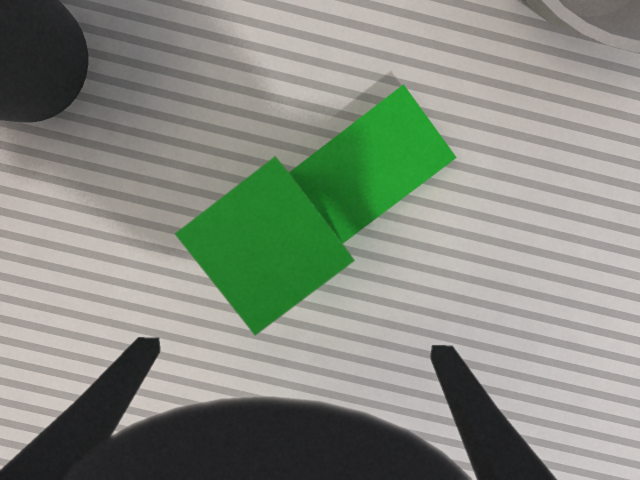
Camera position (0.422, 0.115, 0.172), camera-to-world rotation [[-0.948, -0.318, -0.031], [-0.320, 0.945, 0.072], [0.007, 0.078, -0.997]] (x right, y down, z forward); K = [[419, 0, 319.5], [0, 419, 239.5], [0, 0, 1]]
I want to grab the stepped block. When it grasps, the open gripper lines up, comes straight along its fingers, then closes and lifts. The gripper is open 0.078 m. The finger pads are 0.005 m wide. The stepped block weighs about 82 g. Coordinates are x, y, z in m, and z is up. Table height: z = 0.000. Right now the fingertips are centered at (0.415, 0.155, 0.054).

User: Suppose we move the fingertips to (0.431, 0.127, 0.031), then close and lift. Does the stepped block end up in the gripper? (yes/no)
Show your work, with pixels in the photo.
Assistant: Open fingertips: (163, 227) and (395, 233)
Their height above the table: 0.031 m
Way in: clear.
The fingers overlap it by 0.033 m from their tips.
Width at the pads: 0.046 m
Once gripped, the pads press on it head-on.
Weight: about 82 g
Center of mass: (299, 221)
The pads can hold that.
Answer: yes

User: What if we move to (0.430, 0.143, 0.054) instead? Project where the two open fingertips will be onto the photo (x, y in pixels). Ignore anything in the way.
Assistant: (121, 285) and (395, 293)

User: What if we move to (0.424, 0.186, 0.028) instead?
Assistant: (138, 392) and (358, 398)

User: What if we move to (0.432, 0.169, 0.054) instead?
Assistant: (86, 369) and (357, 376)

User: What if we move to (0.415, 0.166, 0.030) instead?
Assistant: (176, 350) and (401, 356)

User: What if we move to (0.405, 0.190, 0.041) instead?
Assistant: (173, 437) and (412, 443)

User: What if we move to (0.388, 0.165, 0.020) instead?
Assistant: (256, 360) and (465, 366)

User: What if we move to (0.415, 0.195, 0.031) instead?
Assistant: (151, 428) and (374, 433)

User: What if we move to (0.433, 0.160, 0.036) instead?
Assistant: (124, 320) and (360, 327)
